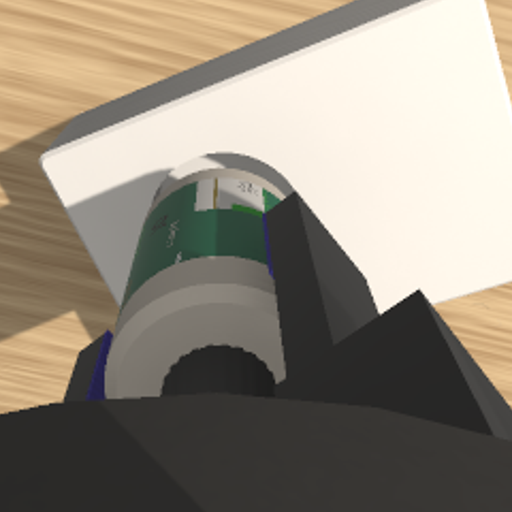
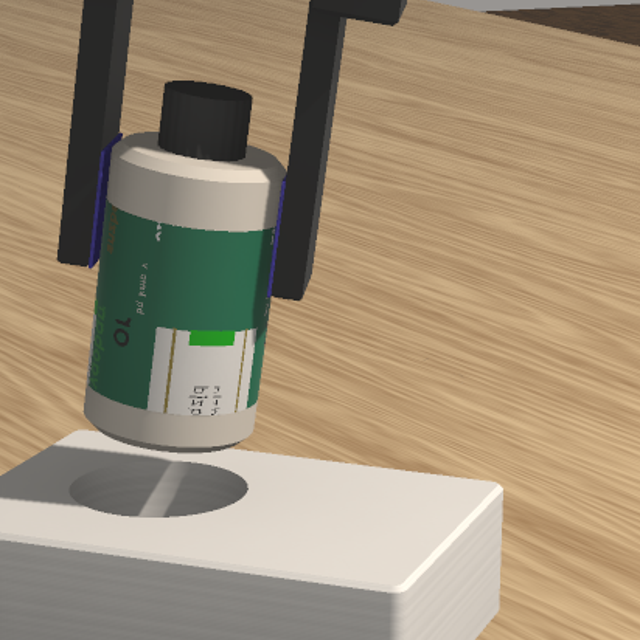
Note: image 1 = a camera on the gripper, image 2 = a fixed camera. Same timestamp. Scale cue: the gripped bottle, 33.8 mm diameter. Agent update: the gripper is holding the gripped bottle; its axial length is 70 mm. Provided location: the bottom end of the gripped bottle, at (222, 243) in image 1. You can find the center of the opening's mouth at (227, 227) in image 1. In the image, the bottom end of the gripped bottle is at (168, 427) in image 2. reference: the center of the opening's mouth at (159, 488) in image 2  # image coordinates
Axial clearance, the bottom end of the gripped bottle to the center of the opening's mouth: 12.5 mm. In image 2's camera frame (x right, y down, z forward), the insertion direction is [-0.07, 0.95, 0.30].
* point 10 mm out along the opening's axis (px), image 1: (222, 247)
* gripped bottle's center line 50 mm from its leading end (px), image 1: (220, 366)
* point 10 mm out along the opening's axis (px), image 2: (158, 441)
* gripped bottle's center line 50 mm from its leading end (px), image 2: (196, 190)
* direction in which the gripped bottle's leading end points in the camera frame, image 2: [-0.19, 0.94, 0.29]
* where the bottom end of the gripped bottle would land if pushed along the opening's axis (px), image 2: (168, 485)
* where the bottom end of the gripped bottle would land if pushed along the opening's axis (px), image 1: (227, 218)
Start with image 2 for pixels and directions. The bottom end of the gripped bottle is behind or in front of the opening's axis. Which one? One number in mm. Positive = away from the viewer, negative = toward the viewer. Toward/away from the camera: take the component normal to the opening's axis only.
1.4
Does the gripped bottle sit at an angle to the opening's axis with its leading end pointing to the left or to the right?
left
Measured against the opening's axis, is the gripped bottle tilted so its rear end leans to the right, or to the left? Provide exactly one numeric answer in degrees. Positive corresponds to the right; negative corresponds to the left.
7
